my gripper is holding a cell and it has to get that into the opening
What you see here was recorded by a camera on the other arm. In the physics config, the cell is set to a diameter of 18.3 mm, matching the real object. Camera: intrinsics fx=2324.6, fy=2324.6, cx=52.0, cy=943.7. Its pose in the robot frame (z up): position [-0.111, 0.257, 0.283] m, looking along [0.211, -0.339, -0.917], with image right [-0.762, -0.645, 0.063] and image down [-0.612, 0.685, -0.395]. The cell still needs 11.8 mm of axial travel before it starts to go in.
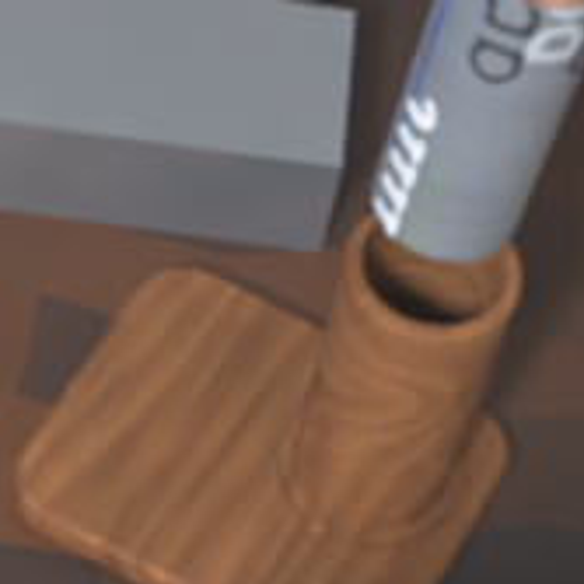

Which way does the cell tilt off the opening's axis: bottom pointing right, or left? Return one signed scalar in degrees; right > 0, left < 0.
-2

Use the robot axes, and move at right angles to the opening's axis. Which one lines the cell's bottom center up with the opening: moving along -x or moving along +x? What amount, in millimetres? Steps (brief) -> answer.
Move right ≈ 1.1 mm, along [-0.92, -0.38, 0.00]
Move farther from the camera ≈ 1.0 mm, along [0.38, -0.92, 0.00]
x: 1.1 × -0.92 + 1.0 × 0.38 = -0.6 mm
Final answer: 0.6 mm -x

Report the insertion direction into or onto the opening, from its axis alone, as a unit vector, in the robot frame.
[0.00, 0.00, -1.00]

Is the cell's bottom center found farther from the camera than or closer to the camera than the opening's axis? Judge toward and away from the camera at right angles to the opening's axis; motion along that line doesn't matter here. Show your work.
Bottom at (444, 205), opening at (434, 266)
Gap along the axis ≈ 11.8 mm
Pushed straight in, it lands at (423, 269)
Its miss has a component of 5.9 px closer to the camera
Scale that way ≈ 6.24 px/mm
Offset = 5.9 / 6.24 = 0.9 mm
Final answer: closer

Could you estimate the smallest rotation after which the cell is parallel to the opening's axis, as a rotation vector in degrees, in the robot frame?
[-4, 1, 0]

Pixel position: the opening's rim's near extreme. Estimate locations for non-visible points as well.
(416, 322)

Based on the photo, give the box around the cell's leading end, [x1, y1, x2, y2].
[371, 149, 517, 263]

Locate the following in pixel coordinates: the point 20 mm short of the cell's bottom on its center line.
(491, 80)

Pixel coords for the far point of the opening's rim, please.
(451, 211)

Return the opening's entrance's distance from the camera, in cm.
31.1 cm

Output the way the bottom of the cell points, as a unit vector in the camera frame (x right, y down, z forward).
[-0.12, 0.43, 0.89]

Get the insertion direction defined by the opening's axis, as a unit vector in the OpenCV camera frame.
[-0.06, 0.39, 0.92]

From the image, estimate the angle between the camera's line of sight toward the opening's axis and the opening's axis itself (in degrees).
41
